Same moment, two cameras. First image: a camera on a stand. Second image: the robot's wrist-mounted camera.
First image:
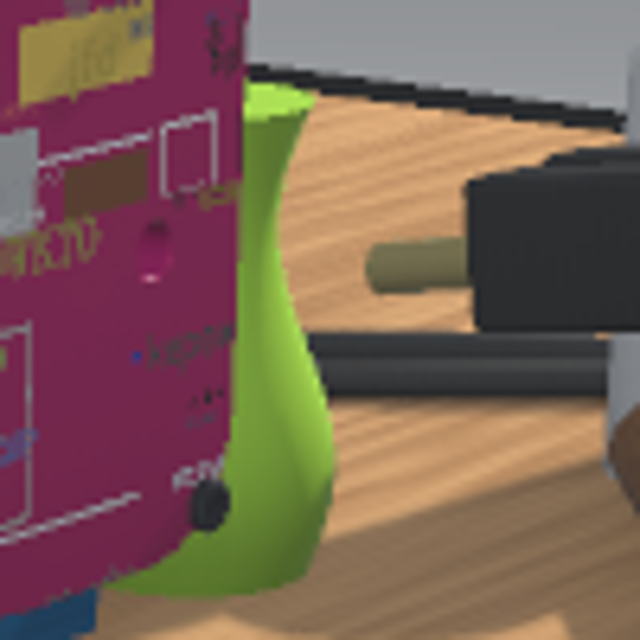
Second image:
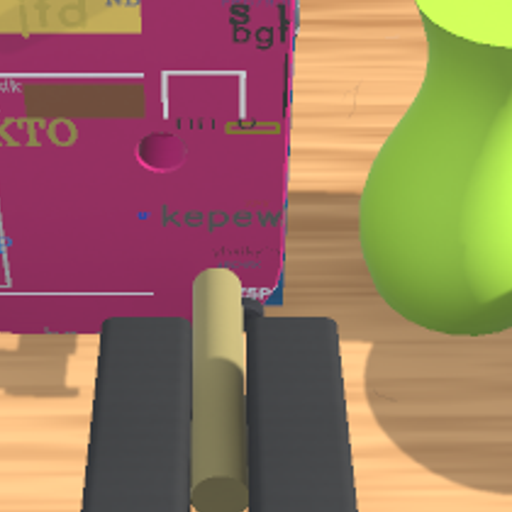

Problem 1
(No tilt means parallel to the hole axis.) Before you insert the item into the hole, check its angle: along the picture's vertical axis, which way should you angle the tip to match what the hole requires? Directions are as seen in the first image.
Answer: Up

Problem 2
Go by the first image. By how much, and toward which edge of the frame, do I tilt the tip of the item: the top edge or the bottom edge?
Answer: 11° toward the top edge

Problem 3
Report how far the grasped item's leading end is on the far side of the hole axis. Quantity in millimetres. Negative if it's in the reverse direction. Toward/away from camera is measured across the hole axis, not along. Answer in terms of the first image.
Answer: 7.0

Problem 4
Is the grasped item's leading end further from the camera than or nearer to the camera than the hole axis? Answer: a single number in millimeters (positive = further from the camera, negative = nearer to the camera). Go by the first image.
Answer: 7.0

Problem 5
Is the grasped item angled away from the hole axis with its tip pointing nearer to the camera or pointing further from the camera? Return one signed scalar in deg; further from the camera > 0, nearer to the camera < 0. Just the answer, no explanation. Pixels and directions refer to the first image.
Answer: 2
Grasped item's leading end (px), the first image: (380, 269)
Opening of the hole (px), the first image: (155, 249)
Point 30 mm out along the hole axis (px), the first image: (389, 287)
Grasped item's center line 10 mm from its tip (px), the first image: (460, 262)
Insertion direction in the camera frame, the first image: [-0.74, -0.23, 0.63]
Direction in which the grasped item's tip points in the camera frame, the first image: [-0.73, -0.03, 0.68]
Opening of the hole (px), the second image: (162, 152)
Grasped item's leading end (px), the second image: (217, 287)
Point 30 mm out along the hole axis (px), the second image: (154, 324)
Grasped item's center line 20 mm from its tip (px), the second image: (218, 396)
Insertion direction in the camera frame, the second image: [0.00, -0.68, 0.73]
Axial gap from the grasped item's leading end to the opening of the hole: 24.1 mm
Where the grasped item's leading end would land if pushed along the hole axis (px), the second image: (217, 153)
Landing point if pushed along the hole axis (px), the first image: (193, 239)
